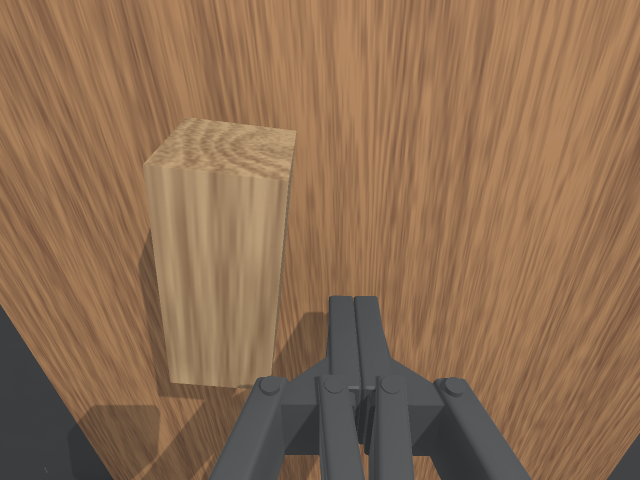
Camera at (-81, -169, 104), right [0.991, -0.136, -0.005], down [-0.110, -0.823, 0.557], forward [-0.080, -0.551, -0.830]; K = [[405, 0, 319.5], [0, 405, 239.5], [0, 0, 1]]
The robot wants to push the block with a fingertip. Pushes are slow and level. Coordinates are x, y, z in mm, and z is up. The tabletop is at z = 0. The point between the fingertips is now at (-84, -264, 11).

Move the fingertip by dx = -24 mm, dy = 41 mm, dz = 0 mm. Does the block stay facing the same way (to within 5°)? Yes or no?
No
